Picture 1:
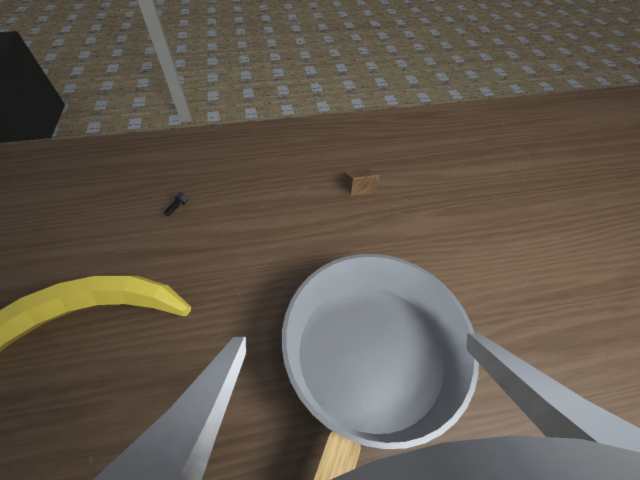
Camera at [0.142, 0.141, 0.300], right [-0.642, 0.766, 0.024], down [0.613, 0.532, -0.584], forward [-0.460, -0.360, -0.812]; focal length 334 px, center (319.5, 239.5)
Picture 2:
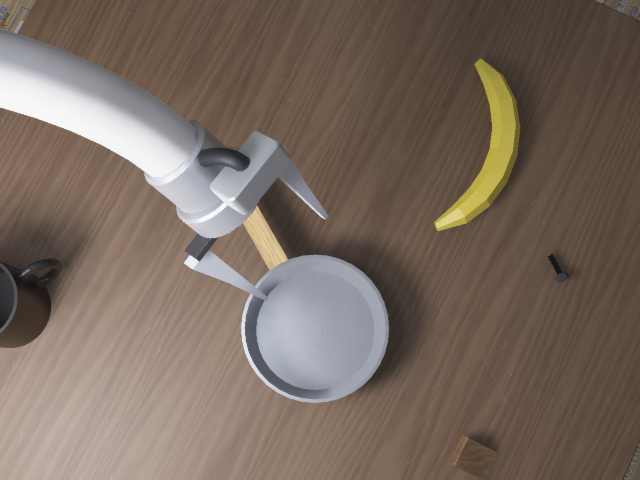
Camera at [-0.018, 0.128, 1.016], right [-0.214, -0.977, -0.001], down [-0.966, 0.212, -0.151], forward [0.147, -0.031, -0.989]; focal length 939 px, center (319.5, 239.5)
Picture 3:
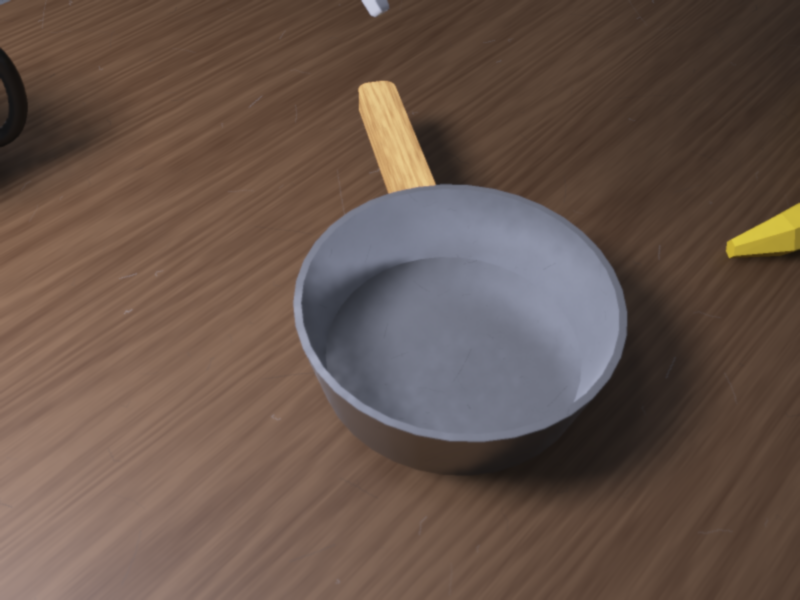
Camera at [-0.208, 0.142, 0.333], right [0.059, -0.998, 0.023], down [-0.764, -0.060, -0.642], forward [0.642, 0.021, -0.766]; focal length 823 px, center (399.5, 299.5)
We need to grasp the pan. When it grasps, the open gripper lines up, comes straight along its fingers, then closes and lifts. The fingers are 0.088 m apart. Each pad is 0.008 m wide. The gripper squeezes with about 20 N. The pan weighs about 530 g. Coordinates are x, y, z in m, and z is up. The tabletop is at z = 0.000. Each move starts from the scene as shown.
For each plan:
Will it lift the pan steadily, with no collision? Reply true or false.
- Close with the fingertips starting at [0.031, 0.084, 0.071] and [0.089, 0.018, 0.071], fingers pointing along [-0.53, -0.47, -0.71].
false
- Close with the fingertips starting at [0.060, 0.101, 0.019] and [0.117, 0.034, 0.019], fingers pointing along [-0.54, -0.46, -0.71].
false
